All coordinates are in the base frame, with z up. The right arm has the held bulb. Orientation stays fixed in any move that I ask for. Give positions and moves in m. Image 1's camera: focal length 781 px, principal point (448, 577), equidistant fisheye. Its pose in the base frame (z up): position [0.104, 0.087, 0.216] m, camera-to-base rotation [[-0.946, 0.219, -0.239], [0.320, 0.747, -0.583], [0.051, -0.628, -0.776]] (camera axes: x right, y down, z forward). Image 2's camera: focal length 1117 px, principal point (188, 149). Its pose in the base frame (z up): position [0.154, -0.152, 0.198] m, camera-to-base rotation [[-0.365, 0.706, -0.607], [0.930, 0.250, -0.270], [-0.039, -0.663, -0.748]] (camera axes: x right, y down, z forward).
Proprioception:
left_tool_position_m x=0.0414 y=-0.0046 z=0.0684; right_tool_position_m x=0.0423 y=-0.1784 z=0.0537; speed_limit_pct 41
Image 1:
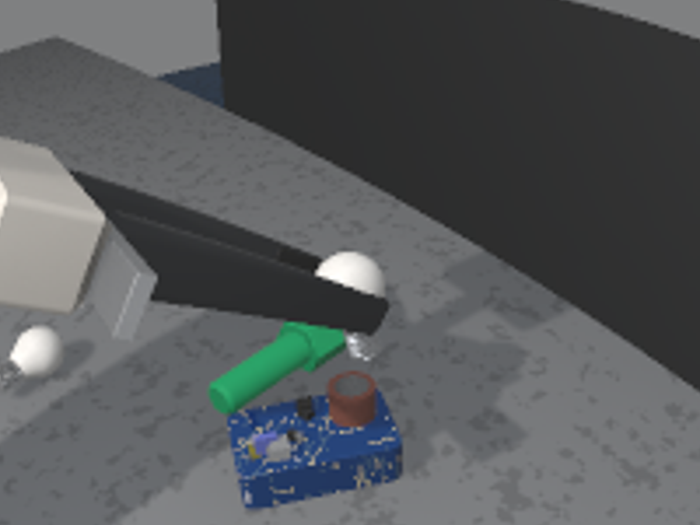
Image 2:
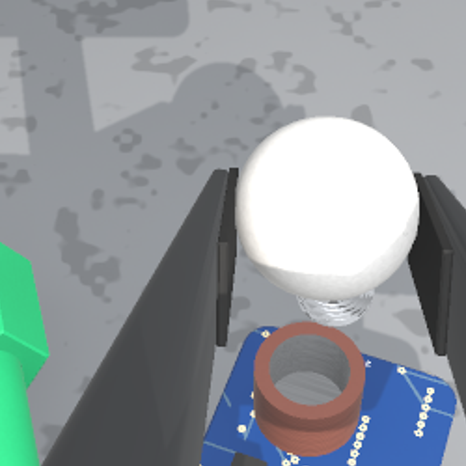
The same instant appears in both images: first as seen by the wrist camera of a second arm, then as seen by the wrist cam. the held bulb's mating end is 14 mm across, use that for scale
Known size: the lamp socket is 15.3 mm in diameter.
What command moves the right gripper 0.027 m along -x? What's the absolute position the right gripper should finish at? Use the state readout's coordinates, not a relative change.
x=0.0153 y=-0.1784 z=0.0537
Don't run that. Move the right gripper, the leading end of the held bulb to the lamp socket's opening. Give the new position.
x=0.0481 y=-0.1805 z=0.0354
